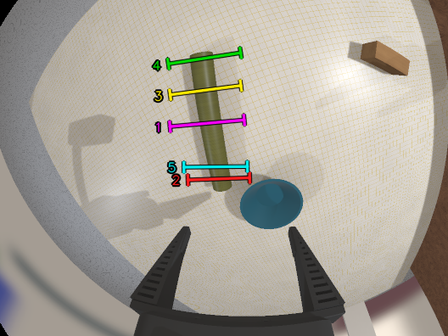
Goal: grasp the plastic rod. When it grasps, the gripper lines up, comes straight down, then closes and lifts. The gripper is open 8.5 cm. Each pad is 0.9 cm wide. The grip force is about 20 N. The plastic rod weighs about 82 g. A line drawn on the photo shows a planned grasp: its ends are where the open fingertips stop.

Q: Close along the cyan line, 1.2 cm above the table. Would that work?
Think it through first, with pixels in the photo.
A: Open fingertips: (183, 167) and (247, 166)
Way in: clear.
The fingers overlap it by 1.5 cm from their tips.
Width at the pads: 2.6 cm
Once gripped, the pads press on it head-on.
Weight: about 82 g
Center of mass: (210, 124), 5.5 cm horizontally from the middle of where it's gripped
The pads can hold that.
Answer: Yes
